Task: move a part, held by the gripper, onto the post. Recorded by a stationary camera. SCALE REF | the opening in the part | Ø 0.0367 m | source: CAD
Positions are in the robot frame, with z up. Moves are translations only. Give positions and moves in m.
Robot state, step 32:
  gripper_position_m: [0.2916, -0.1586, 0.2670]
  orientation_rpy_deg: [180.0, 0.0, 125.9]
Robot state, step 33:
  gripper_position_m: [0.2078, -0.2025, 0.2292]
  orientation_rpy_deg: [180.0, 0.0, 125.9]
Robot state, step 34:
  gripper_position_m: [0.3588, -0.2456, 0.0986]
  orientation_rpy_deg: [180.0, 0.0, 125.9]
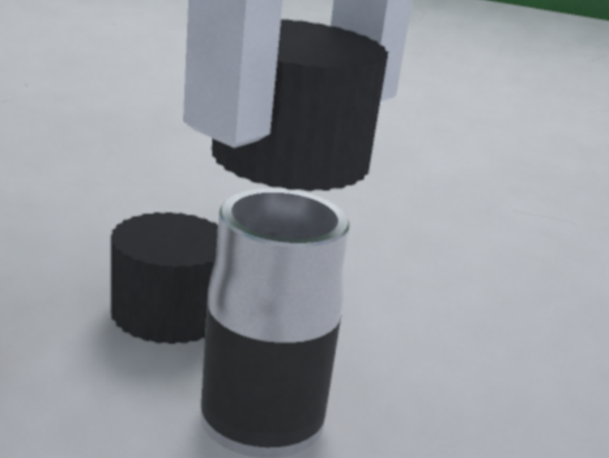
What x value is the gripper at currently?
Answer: 0.3588 m
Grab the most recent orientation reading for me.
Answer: [180.0, 0.0, 125.9]
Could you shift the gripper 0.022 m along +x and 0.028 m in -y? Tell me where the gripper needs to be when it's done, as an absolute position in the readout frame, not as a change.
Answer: [0.3808, -0.2736, 0.0986]
